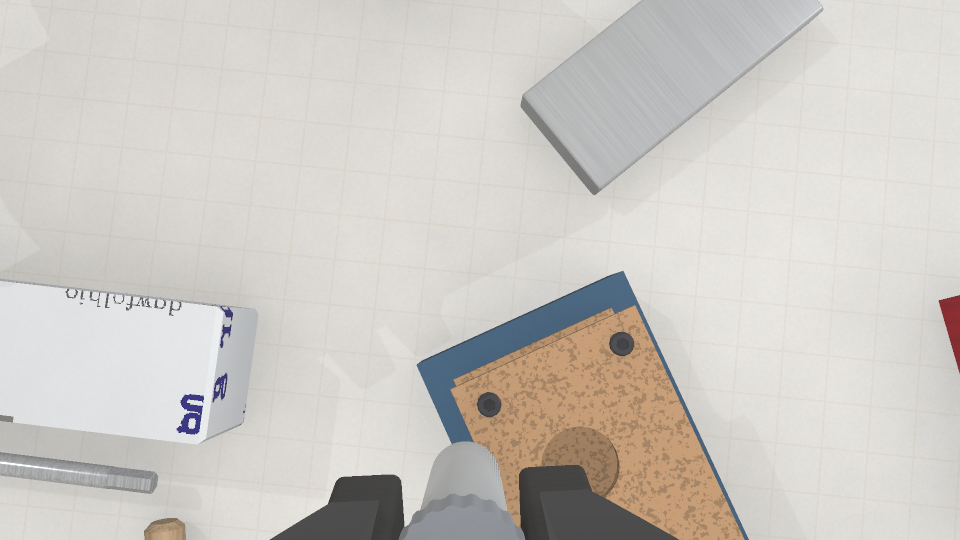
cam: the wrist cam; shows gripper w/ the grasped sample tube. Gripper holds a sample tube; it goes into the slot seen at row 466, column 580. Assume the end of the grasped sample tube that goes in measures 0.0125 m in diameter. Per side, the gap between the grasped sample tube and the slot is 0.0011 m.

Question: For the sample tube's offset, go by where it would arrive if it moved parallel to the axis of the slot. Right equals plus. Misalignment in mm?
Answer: -21 mm
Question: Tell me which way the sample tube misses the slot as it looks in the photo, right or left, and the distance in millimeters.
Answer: Left, 21 millimeters
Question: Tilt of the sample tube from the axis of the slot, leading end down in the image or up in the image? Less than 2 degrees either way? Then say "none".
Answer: none
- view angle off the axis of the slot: 13 degrees
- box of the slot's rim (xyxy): [541, 426, 619, 505]
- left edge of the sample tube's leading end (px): [434, 475]
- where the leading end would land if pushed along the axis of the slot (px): [465, 469]
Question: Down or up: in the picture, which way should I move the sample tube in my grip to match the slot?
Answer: up
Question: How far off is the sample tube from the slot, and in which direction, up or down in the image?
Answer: 1 mm down
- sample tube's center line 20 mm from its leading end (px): [464, 501]
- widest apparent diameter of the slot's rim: 79 px
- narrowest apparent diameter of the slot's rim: 77 px
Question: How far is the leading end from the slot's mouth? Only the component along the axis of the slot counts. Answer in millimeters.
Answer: Hard to tell when looking along the axis: probably 3 to 19 mm. A look from the side would help.
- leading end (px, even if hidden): [465, 475]
